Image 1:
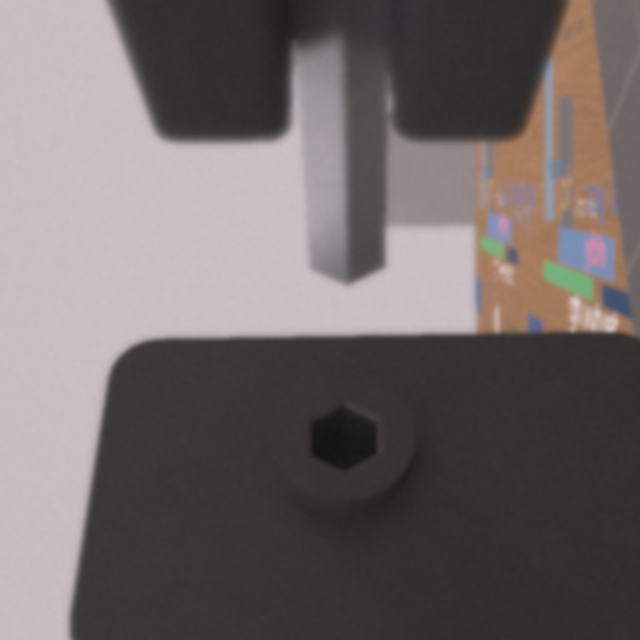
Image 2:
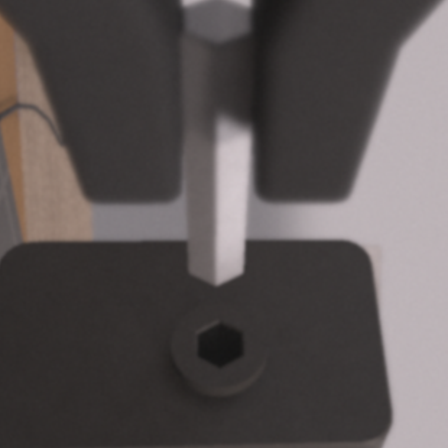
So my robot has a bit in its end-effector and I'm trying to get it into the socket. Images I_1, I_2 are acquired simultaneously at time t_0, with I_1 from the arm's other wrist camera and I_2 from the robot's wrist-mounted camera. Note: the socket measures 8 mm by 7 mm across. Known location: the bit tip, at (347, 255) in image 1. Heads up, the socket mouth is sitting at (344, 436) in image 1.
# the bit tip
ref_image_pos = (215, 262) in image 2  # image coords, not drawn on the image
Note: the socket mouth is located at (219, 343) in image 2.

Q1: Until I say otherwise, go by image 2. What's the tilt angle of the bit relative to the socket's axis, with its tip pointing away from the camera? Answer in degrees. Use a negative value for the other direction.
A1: -1
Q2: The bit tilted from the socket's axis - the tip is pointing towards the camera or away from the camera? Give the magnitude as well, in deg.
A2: 1° towards
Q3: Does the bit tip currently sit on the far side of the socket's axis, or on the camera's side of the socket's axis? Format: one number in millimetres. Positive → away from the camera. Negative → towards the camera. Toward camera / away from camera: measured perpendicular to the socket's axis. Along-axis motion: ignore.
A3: -2.6
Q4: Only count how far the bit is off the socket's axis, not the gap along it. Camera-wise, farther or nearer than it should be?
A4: Nearer
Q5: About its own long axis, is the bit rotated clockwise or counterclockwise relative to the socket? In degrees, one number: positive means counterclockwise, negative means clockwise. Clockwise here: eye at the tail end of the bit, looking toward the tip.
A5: 0
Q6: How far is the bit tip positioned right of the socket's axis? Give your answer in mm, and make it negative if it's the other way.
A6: -0.4
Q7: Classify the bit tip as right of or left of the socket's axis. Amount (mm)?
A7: 0.4 mm left
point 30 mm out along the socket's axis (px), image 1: (343, 250)
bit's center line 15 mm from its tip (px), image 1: (344, 135)
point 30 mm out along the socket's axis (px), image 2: (218, 228)
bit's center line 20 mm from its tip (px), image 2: (216, 154)
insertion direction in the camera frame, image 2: [-0.05, 0.57, 0.82]
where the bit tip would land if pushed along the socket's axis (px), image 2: (217, 359)
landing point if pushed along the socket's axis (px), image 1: (348, 415)
